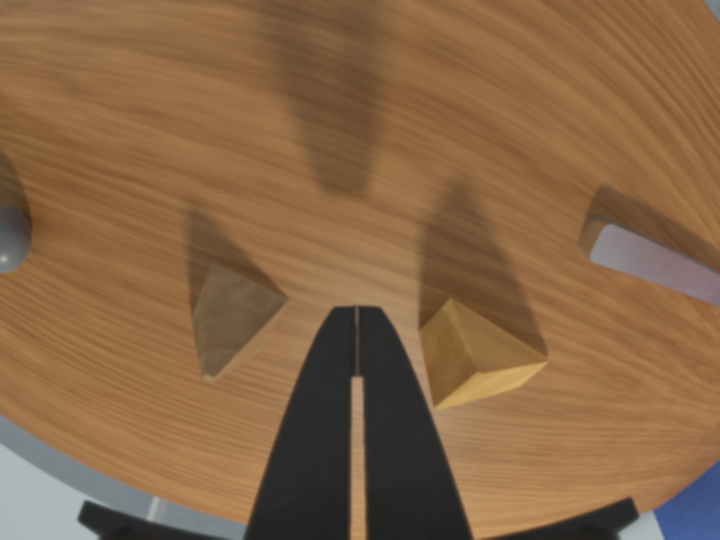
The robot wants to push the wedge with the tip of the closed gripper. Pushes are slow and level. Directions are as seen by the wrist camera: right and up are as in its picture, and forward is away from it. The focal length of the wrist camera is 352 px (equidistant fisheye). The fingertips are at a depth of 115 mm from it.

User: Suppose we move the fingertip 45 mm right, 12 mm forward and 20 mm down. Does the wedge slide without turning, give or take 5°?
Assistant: No

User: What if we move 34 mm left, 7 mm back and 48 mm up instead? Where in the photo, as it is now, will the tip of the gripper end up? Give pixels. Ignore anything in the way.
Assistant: (251, 164)

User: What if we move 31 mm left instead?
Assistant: (263, 308)
